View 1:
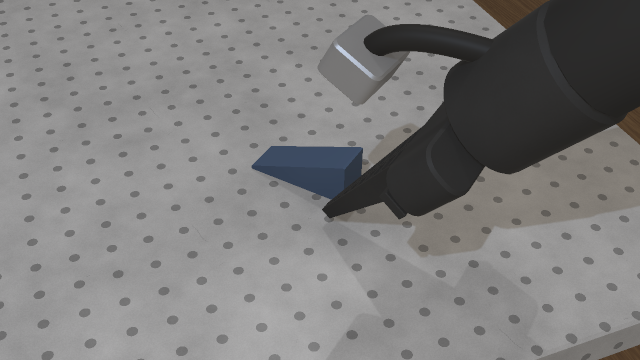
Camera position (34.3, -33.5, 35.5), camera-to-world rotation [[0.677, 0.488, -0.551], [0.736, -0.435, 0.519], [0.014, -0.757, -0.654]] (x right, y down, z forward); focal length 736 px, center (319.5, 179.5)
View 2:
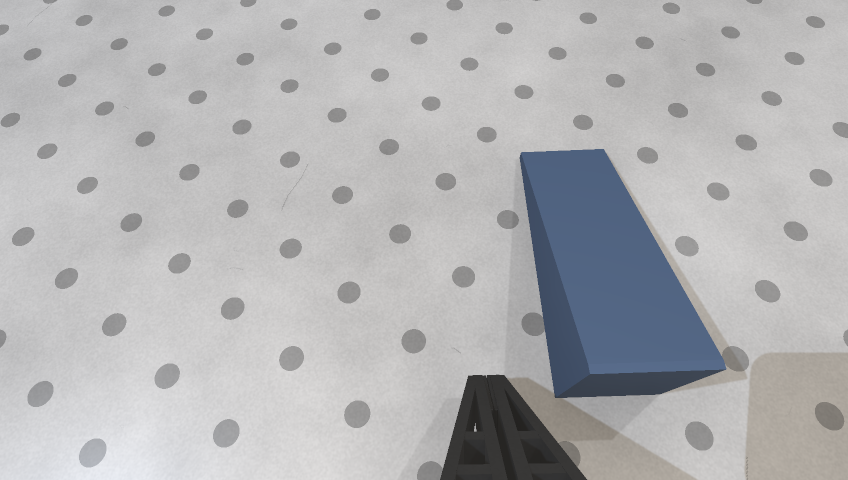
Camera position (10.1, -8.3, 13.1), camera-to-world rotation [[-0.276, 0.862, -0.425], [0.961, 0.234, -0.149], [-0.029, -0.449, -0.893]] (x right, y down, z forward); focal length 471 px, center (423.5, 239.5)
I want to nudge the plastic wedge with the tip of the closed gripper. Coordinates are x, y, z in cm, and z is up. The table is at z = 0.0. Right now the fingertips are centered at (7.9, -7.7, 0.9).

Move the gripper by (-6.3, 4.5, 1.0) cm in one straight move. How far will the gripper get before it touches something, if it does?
About 1.3 cm

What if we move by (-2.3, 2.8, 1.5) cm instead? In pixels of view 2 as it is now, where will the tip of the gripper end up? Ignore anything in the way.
(633, 312)

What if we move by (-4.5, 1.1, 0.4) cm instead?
(560, 237)

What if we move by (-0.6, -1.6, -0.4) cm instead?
(429, 353)
